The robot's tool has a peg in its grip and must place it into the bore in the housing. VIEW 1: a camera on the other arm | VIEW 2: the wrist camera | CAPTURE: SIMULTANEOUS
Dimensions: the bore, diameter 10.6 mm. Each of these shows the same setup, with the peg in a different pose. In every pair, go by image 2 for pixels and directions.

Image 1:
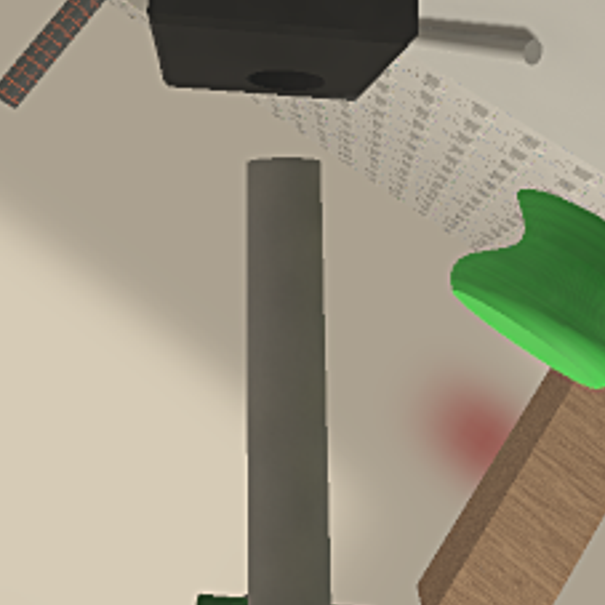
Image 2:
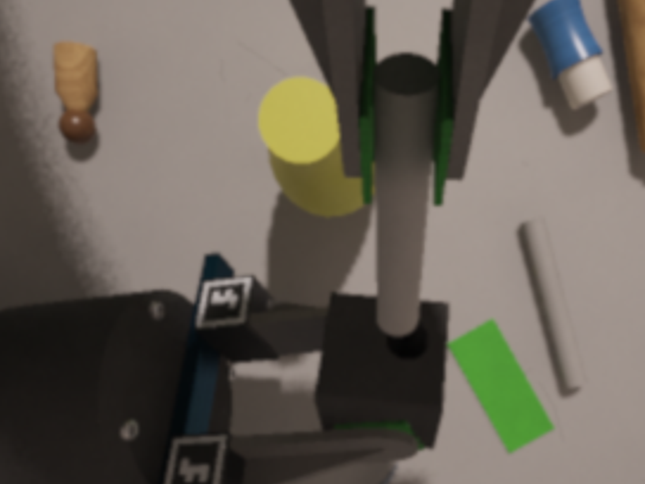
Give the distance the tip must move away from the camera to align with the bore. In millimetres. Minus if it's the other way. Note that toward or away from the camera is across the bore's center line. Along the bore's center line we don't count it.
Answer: 0
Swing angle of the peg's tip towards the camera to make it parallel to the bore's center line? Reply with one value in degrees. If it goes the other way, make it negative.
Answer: -3.9
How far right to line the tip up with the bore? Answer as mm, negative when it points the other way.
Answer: 3

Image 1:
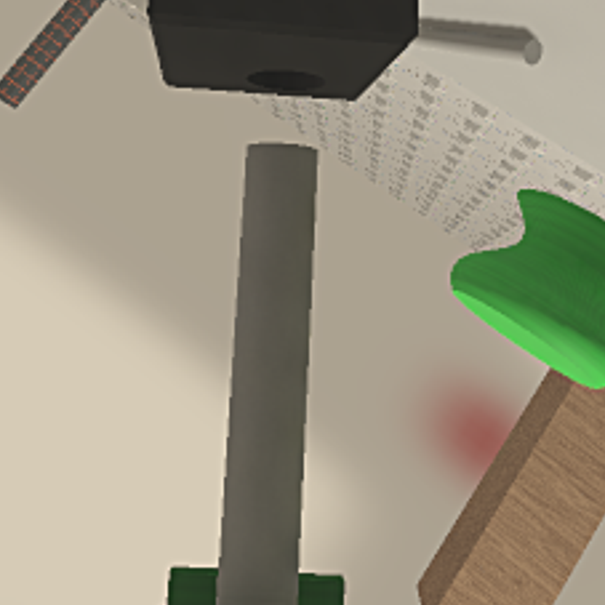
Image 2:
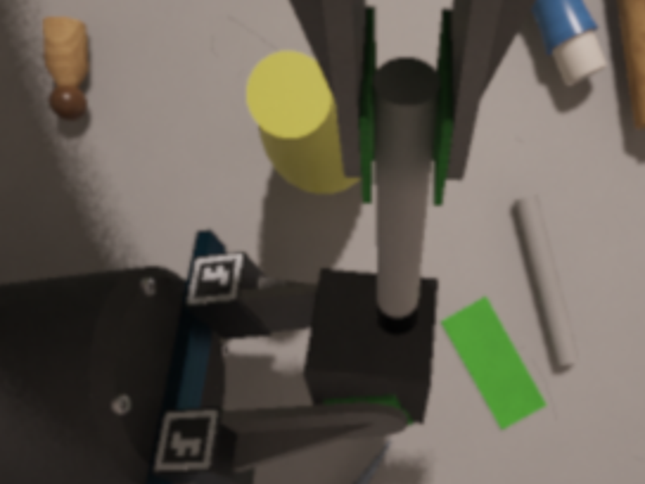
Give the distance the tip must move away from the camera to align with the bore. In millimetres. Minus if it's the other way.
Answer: 0
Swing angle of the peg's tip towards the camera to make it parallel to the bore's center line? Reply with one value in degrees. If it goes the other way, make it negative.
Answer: 0.0
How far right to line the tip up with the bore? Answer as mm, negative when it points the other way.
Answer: 0

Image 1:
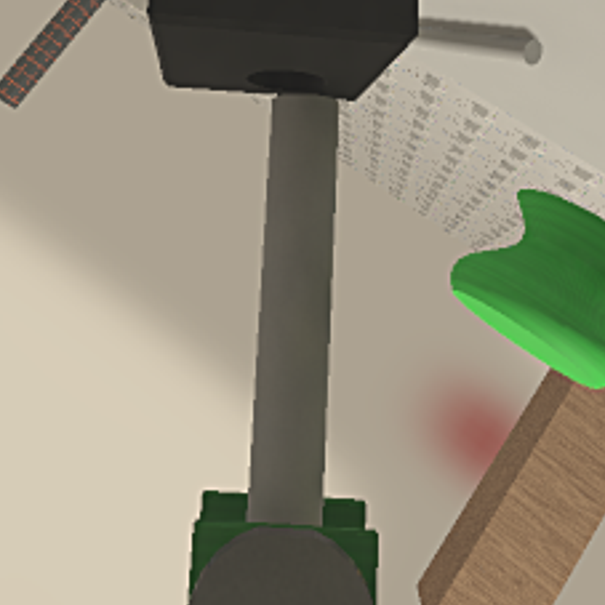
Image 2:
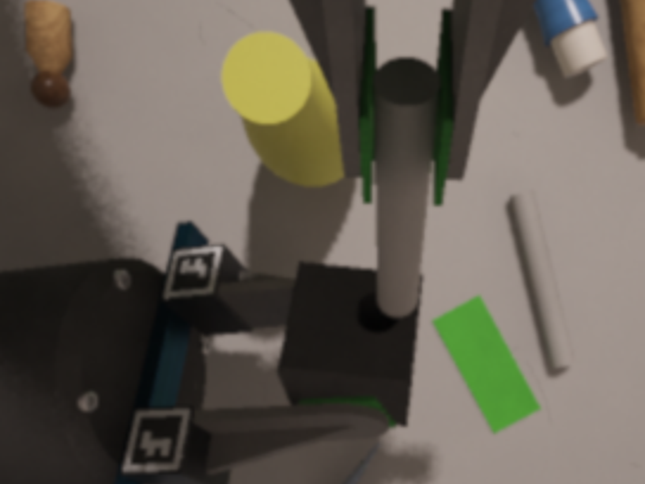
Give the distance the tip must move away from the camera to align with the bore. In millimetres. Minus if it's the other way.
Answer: -3
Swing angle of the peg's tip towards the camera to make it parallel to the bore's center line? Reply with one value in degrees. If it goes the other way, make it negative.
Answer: 0.0
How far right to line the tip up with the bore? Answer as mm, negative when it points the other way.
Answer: -5
